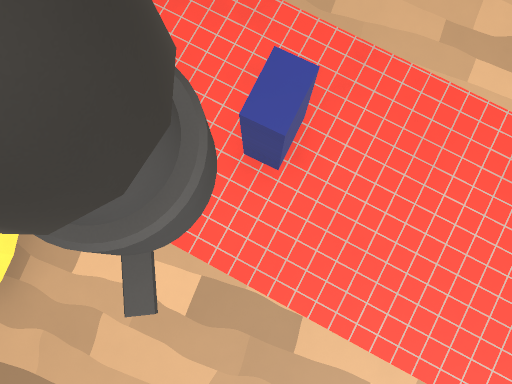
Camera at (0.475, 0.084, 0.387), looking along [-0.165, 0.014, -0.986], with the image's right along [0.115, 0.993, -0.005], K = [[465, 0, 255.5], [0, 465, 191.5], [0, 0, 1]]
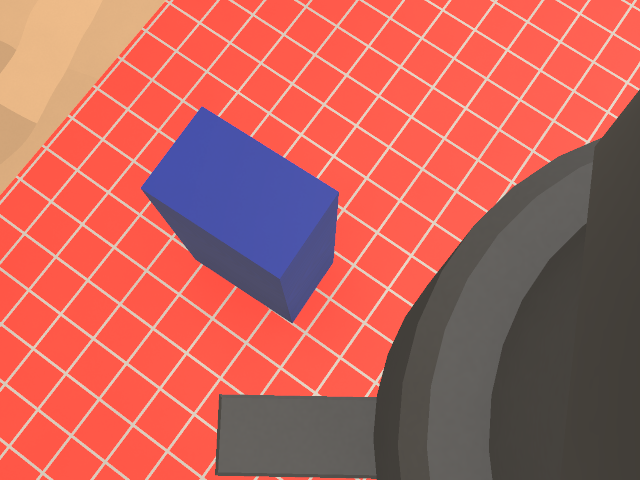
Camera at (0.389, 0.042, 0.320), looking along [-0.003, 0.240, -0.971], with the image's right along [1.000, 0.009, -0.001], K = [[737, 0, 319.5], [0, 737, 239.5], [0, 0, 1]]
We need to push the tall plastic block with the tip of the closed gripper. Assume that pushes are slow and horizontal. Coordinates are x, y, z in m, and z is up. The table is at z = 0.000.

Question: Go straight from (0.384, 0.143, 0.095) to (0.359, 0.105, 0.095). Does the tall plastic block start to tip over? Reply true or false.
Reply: true
